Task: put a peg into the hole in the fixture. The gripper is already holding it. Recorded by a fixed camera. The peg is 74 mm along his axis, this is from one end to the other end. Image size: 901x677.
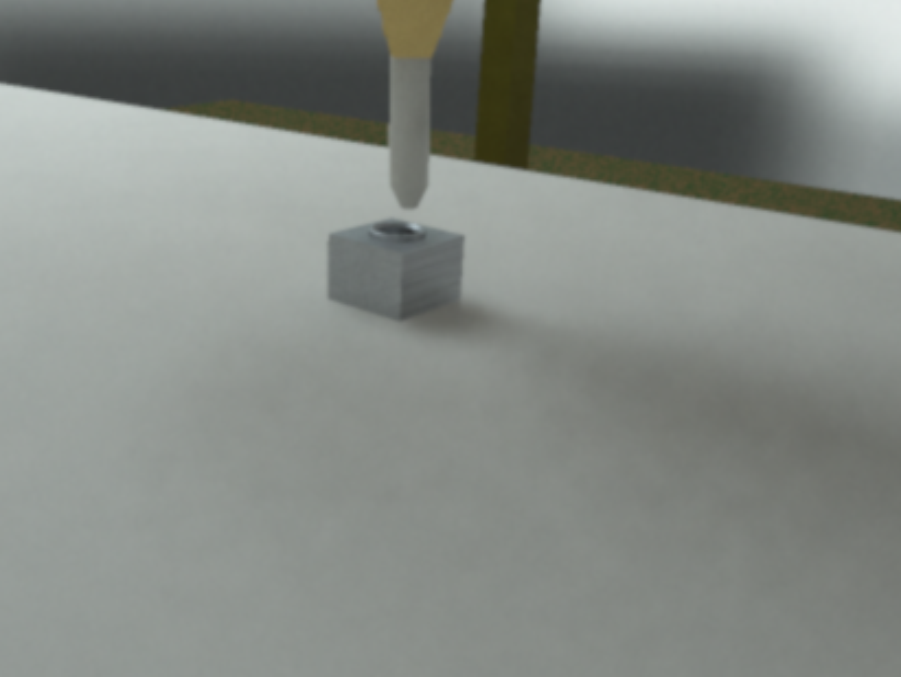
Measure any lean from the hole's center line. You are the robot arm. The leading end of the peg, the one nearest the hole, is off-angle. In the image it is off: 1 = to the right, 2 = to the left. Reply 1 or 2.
1
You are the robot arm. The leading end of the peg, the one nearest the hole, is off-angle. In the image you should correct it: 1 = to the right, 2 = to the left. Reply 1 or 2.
2
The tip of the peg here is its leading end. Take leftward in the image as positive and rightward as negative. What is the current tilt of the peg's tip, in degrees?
-2.0°
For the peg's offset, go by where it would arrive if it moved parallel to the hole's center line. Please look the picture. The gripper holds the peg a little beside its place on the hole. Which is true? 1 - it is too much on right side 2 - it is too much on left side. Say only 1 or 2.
1
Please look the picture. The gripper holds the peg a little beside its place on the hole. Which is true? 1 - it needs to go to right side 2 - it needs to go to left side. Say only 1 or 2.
2
